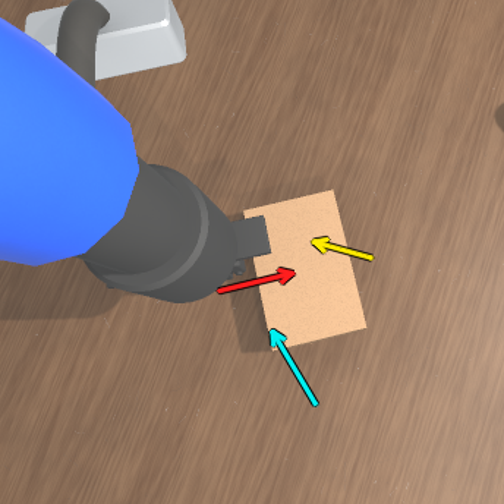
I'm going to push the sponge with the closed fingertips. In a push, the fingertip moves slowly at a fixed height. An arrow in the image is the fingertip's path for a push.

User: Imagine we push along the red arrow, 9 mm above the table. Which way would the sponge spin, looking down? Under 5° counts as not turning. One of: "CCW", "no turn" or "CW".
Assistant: no turn
